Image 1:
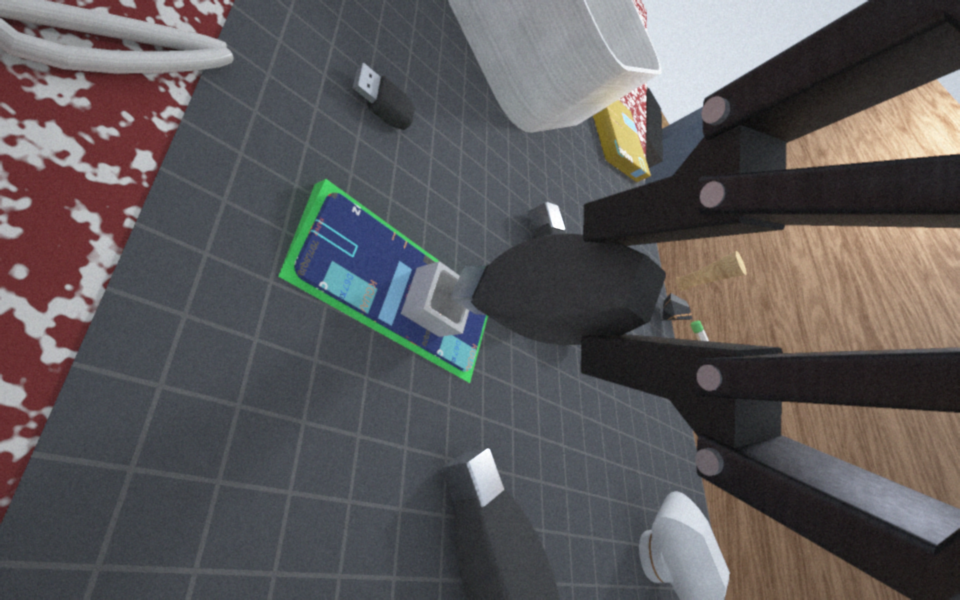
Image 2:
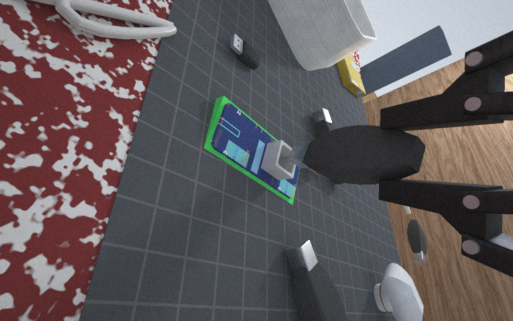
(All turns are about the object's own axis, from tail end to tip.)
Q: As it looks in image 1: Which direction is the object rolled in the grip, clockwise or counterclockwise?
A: clockwise
